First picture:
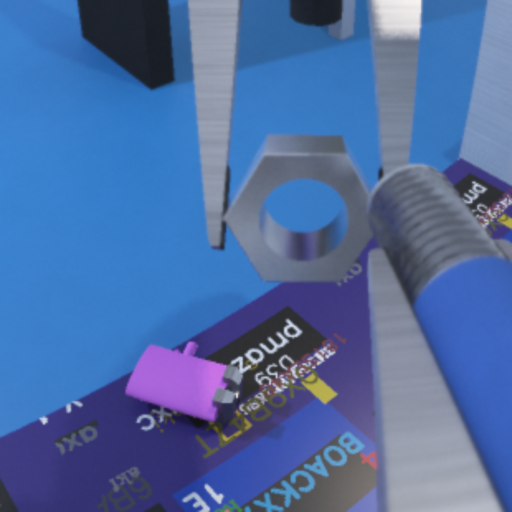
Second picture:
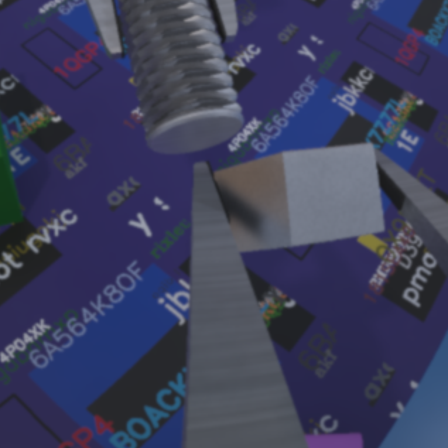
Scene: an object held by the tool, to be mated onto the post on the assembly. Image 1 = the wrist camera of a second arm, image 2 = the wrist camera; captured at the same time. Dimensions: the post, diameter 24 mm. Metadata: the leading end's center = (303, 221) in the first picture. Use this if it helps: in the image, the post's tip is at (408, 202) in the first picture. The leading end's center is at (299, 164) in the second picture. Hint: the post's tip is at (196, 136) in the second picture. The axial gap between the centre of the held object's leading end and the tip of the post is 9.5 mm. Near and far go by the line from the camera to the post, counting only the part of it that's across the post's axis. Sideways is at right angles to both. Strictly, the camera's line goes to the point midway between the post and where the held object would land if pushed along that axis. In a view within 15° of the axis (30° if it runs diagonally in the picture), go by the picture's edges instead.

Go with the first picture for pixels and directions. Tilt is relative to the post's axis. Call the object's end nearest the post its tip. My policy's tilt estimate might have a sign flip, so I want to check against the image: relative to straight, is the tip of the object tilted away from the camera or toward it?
The tip is tilted toward the camera.
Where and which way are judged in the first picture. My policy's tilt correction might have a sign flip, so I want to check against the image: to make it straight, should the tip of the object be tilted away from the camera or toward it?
The tip should be tilted away from the camera.
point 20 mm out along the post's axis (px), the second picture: (216, 218)
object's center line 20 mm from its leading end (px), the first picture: (303, 196)
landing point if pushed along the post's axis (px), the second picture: (288, 130)
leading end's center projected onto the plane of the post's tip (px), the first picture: (308, 239)
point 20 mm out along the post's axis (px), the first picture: (389, 170)
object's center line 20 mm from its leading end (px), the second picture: (307, 242)
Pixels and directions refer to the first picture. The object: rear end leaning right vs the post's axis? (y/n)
yes
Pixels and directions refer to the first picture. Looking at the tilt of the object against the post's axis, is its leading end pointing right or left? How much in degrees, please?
left, 4°
